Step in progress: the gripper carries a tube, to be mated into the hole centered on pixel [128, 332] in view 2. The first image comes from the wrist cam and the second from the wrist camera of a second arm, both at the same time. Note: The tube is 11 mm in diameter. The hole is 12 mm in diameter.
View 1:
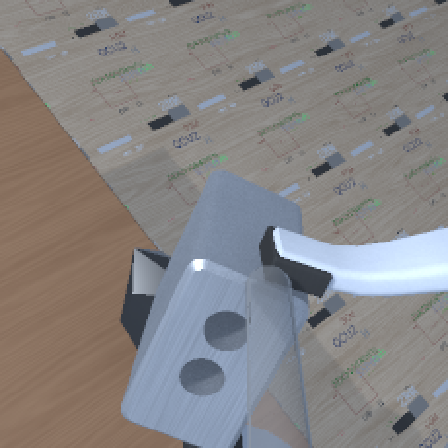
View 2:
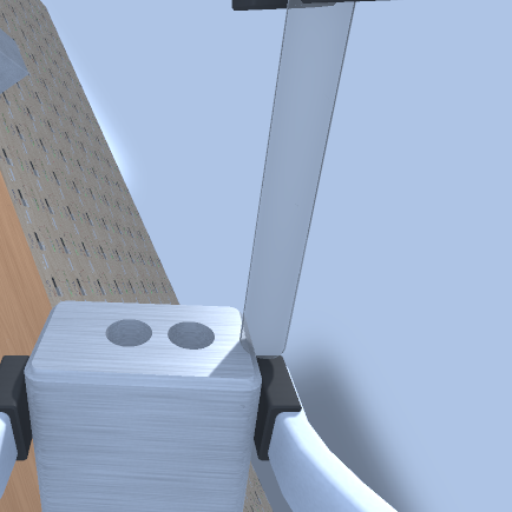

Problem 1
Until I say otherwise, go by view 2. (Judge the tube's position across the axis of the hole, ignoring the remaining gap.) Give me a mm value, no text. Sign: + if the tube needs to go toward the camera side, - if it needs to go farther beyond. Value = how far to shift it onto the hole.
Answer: -0.9
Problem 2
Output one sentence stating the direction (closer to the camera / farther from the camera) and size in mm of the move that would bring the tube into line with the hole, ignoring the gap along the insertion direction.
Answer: Move it 0.9 mm farther from the camera.
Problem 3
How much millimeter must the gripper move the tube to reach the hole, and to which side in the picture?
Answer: 33.1 mm to the left
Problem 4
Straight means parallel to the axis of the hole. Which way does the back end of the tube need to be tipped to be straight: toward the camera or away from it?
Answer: The back end needs to be tipped away from the camera.
